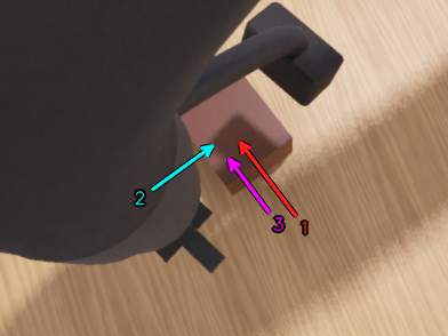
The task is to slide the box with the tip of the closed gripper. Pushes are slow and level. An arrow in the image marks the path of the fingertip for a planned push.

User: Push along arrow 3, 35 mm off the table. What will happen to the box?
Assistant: It slides, and turns clockwise by about 10° (seen from above).
